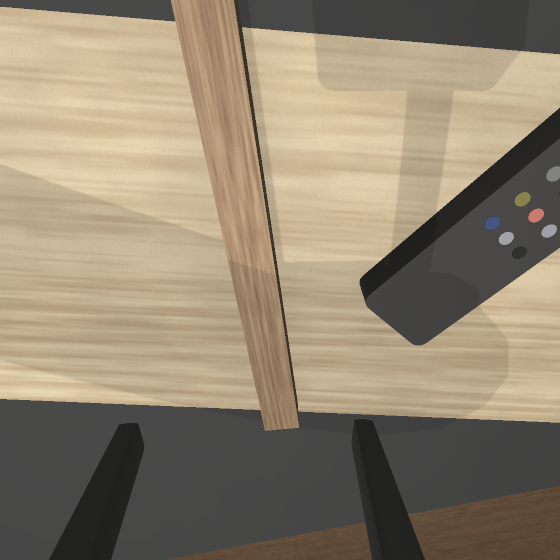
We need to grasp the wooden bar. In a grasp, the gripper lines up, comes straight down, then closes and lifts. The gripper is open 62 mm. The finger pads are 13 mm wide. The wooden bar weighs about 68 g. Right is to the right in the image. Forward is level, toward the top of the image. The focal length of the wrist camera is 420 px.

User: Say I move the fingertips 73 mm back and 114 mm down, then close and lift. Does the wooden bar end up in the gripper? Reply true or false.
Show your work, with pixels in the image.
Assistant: Open fingertips: (212, 357) and (313, 356)
Their height above the table: 8 mm
Way in: clear.
The fingers overlap it by 14 mm from their tips.
Width at the pads: 22 mm
Once gripped, the pads press on it about 5° from head-on.
Weight: about 68 g
Center of mass: (254, 263), 69 mm horizontally from the middle of where it's gripped
The pads can hold that.
Answer: true

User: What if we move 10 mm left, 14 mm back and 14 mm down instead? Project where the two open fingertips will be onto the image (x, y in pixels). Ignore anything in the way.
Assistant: (131, 427) and (313, 424)

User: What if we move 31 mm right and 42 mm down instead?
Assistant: (252, 341) and (416, 339)

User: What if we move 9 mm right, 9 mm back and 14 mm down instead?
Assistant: (184, 418) and (369, 415)
